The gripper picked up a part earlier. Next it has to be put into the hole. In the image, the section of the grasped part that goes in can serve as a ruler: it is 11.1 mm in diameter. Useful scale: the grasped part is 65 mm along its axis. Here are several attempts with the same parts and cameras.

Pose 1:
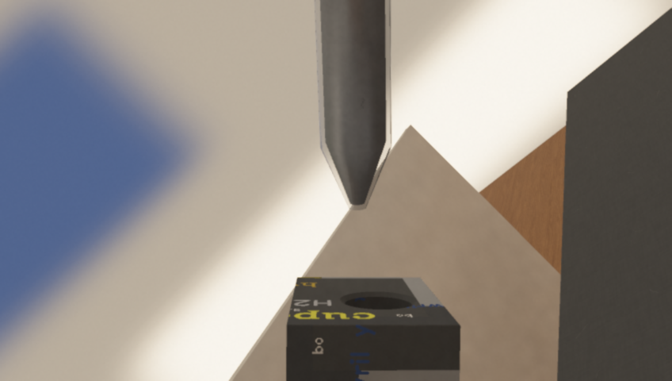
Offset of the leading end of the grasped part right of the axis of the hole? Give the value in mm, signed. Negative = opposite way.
-4

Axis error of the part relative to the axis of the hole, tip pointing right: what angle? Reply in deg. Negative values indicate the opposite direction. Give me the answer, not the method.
2

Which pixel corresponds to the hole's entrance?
(378, 300)

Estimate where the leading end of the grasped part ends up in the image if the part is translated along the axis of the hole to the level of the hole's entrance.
(356, 313)

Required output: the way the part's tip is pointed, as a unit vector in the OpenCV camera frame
[0.03, 0.96, 0.27]

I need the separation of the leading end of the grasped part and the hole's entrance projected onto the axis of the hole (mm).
17 mm

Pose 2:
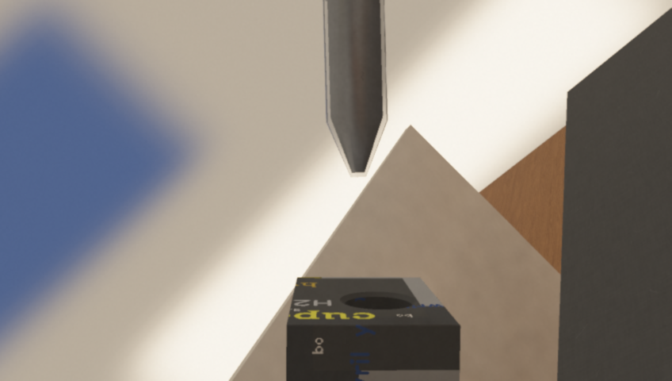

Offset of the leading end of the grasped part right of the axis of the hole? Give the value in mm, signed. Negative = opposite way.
-4

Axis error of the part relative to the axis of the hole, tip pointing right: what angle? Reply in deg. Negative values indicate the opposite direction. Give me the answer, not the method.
2

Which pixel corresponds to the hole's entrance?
(378, 300)

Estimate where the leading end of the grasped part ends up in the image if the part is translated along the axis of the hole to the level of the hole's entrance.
(357, 295)

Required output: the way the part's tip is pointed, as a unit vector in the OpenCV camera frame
[0.03, 1.00, 0.03]

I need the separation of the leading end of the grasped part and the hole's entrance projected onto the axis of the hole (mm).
21 mm

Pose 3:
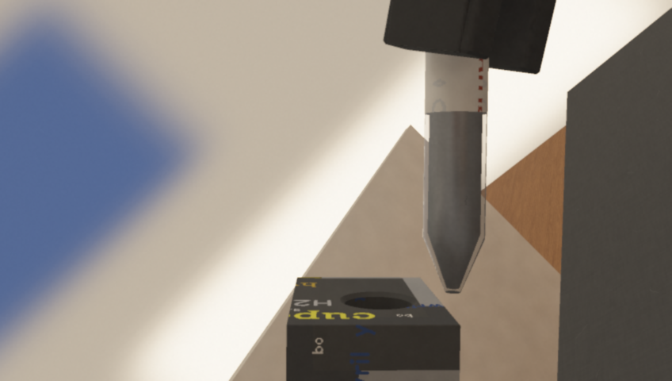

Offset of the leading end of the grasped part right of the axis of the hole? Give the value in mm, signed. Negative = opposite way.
13

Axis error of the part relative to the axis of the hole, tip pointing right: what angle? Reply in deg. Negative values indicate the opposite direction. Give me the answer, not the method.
0

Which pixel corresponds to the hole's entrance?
(378, 300)

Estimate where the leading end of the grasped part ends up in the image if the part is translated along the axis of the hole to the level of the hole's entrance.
(452, 295)

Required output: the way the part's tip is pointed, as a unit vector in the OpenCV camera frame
[-0.01, 1.00, 0.05]

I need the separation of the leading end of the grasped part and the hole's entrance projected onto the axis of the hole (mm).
1 mm

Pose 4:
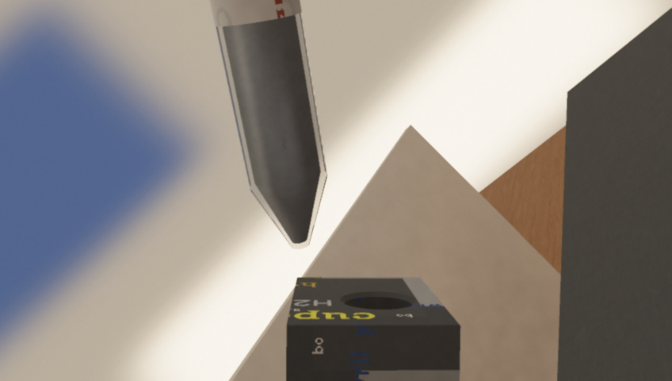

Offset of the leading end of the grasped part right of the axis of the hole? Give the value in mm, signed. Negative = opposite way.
-12

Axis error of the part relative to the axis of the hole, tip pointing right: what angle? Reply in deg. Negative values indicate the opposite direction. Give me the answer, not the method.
8

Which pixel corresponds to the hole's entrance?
(378, 300)

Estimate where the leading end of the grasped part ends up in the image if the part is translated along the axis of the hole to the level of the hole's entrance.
(300, 325)

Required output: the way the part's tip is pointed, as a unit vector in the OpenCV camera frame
[0.15, 0.92, 0.35]

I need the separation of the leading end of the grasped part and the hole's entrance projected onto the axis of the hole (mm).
12 mm

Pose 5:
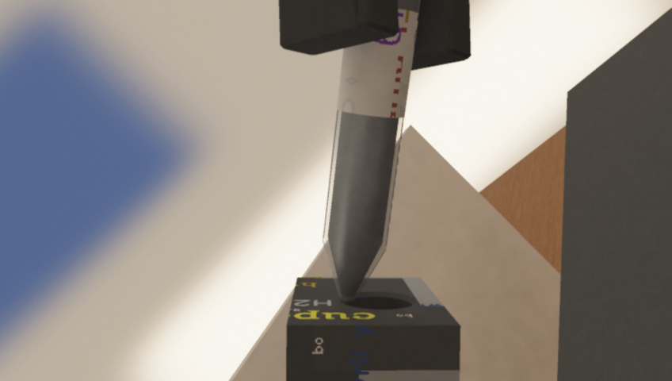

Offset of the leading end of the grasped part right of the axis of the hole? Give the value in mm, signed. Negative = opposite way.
-5

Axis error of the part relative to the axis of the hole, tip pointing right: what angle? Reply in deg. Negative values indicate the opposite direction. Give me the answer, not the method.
-6

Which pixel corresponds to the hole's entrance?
(378, 300)

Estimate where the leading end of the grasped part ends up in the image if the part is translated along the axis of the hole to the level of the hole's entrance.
(347, 300)

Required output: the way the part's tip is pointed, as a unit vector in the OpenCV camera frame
[-0.11, 0.97, 0.21]

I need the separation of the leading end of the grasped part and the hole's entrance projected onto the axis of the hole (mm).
0 mm

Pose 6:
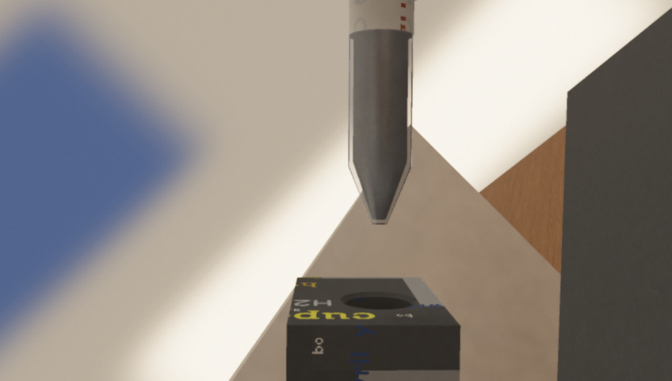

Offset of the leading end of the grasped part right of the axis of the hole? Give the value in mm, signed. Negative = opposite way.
0

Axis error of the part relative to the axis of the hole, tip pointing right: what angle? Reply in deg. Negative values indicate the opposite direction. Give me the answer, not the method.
0

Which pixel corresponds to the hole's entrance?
(378, 300)

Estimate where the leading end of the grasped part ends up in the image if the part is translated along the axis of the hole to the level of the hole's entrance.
(378, 300)

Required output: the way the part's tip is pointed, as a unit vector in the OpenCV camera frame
[-0.01, 1.00, 0.05]

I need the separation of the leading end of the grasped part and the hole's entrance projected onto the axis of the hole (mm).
13 mm

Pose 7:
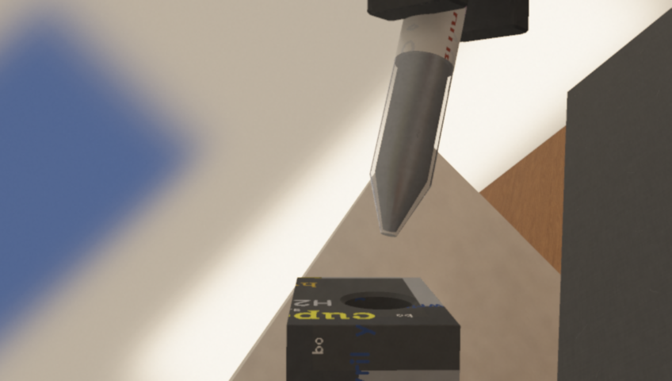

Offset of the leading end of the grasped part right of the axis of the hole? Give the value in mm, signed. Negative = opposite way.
2

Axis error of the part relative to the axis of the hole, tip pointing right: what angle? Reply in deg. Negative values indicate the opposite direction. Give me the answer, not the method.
-11

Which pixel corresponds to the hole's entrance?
(378, 300)

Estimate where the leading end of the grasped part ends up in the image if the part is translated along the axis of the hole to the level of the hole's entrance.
(387, 301)

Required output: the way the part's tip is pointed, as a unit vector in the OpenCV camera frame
[-0.22, 0.95, -0.23]

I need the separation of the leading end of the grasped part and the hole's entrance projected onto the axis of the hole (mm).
12 mm

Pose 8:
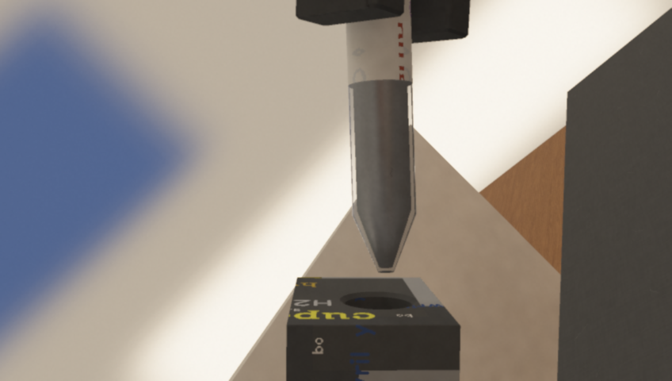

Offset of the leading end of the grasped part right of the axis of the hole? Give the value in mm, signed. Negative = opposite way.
1

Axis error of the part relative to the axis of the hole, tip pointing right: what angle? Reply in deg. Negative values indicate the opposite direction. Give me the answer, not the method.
2

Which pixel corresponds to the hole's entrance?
(378, 300)

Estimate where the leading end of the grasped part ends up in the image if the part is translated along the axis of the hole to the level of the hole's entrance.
(385, 301)

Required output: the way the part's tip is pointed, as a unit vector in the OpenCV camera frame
[0.03, 1.00, 0.02]

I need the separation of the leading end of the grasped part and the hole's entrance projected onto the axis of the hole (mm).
5 mm
